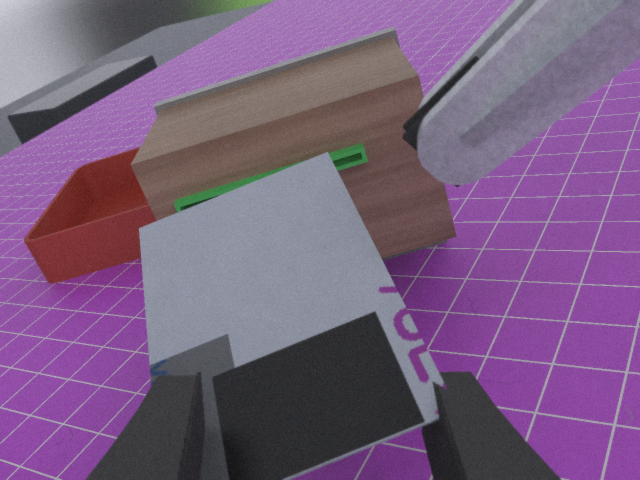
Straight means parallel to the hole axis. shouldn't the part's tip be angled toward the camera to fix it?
no
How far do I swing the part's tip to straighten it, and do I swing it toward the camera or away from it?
9°, away from the camera
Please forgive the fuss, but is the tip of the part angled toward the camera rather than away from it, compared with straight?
Yes
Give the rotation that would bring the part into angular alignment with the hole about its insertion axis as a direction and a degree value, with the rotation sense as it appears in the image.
clockwise 2 deg
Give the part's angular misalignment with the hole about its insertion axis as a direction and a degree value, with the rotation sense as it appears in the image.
anticlockwise 2 deg
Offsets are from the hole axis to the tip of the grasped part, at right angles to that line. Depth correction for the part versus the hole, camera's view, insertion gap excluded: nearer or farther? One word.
farther
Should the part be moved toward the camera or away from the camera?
away from the camera
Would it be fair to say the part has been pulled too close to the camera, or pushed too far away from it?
pulled
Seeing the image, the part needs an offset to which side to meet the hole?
The right
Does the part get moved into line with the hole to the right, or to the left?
right
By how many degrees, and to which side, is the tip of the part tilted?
13° to the left
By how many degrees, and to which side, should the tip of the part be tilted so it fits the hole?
13° to the right
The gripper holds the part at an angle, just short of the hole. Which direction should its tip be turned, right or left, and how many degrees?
Right, 13 degrees
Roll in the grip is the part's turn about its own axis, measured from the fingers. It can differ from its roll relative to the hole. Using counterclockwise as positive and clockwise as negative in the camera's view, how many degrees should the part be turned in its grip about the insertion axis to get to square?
-18°
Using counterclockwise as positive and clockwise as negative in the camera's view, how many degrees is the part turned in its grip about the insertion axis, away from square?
+18°
